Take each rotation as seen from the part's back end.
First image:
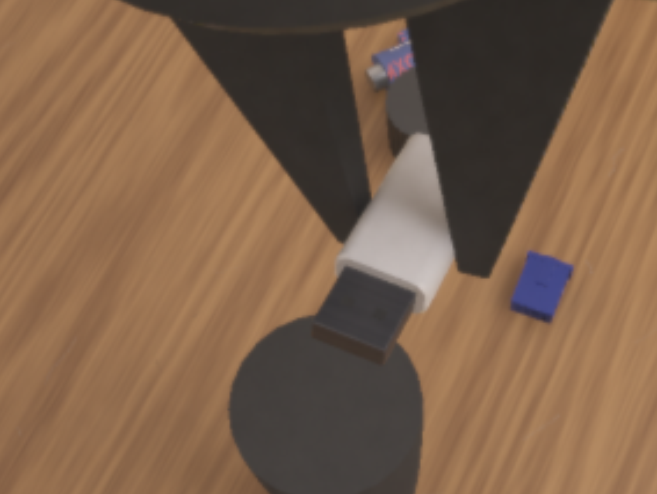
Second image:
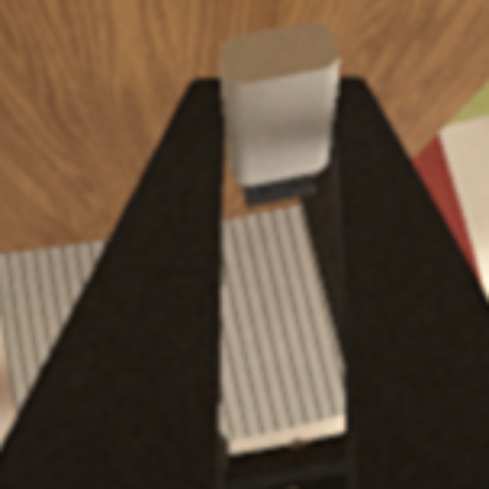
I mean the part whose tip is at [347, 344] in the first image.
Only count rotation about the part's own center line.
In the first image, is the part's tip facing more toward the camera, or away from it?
toward
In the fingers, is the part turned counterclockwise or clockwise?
counterclockwise
